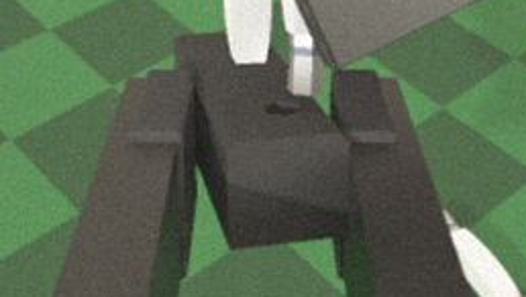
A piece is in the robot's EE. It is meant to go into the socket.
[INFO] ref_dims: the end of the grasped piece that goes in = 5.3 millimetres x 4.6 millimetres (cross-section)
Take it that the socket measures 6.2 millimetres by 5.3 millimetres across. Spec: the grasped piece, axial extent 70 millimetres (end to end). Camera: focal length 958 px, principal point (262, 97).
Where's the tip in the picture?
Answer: (305, 91)
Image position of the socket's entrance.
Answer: (282, 108)
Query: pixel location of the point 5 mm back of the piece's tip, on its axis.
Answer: (306, 59)
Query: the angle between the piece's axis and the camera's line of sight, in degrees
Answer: 77°
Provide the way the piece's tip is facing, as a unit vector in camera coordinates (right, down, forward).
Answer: [-0.02, 0.97, 0.23]
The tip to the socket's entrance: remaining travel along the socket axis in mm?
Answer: 3 mm
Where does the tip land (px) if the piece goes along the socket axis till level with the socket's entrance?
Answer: (305, 107)
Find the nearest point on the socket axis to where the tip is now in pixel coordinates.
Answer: (282, 91)
